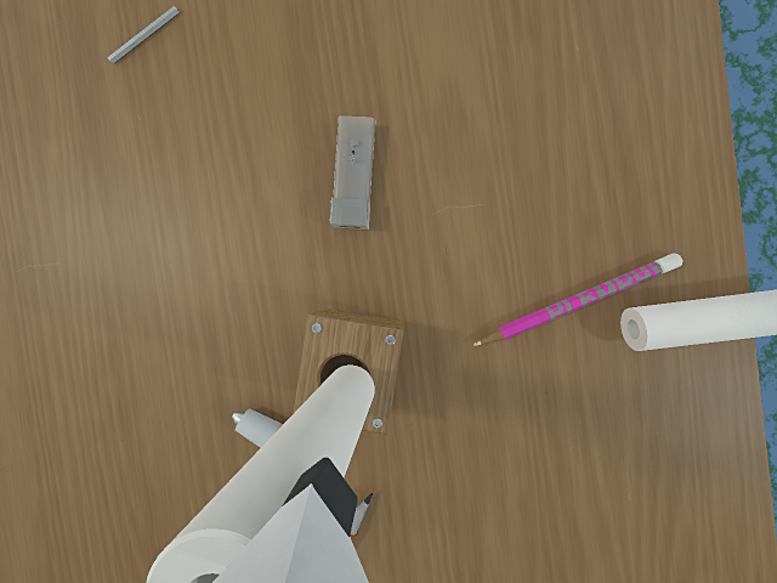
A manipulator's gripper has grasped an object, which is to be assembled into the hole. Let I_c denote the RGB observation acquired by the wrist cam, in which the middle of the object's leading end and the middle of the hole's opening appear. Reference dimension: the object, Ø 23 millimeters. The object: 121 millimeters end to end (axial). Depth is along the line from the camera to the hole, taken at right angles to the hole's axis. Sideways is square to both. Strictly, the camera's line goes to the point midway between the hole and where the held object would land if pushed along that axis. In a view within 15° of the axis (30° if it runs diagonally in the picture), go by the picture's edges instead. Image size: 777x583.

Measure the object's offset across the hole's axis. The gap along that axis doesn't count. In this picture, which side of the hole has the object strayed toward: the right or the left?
It has strayed toward the right.
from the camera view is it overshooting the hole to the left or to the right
to the right
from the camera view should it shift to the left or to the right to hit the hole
to the left
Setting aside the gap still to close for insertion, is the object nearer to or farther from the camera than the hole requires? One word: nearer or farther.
farther
